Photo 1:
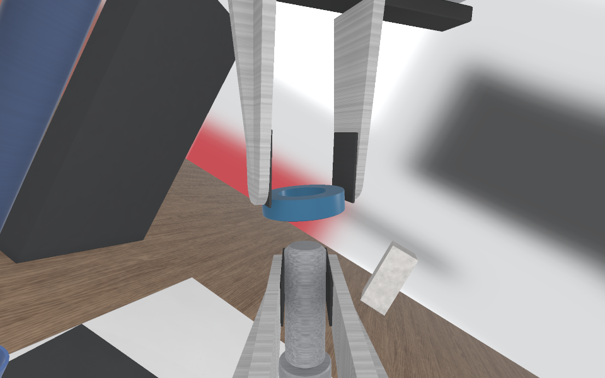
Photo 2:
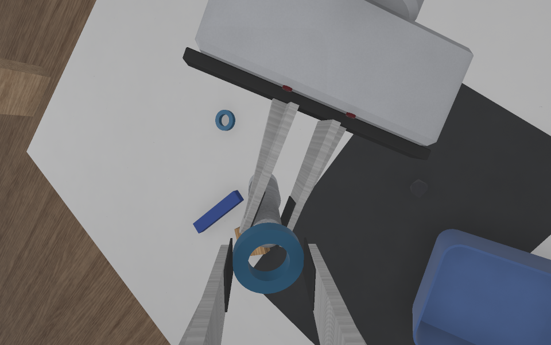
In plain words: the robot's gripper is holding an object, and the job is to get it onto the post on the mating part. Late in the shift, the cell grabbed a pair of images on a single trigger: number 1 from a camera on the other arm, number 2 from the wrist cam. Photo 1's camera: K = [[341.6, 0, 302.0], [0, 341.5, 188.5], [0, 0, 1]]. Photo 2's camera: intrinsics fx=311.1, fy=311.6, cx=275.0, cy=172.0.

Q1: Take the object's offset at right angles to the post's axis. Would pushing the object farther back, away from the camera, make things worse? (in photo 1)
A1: Yes
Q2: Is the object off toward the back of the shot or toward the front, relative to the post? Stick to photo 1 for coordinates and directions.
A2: Toward the back
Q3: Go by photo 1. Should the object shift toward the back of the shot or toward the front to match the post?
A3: Toward the front
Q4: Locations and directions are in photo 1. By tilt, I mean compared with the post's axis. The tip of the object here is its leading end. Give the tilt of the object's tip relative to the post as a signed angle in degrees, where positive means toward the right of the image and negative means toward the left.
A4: +4°
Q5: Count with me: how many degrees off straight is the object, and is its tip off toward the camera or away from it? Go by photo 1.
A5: 2 degrees, away from the camera.
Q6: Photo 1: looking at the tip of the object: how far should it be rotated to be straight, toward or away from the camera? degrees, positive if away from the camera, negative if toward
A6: -2°
